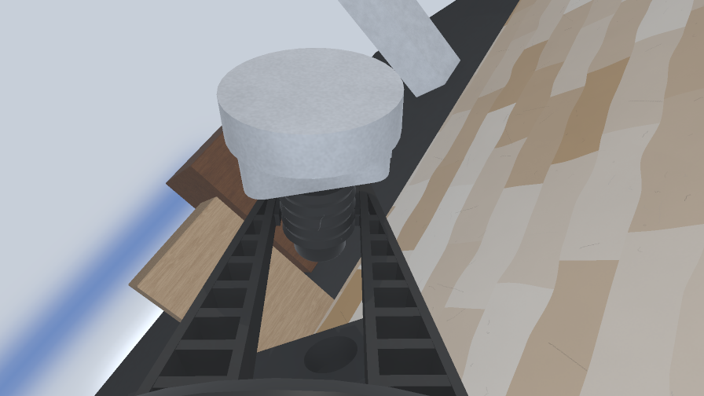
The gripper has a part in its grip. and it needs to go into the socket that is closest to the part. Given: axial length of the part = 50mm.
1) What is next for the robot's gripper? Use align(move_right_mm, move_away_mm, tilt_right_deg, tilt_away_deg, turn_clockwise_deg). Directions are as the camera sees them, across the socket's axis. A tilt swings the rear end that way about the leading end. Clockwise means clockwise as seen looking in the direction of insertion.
align(-5.6, -14.2, -8, 25, 0)
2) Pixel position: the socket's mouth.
(330, 353)
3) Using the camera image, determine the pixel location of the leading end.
(320, 243)
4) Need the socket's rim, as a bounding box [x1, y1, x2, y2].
[303, 336, 357, 373]
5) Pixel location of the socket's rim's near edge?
(334, 371)
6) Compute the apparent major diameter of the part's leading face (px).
49 px
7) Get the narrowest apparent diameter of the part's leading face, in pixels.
36 px
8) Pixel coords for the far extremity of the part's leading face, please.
(316, 226)
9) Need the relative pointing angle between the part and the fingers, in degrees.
90°
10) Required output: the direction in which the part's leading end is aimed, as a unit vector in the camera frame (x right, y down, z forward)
[-0.01, 0.76, 0.65]
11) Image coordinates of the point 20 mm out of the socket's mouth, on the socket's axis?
(312, 291)
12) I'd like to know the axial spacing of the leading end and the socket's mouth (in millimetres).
26.8 mm
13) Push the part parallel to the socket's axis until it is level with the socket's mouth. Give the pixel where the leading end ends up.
(341, 320)
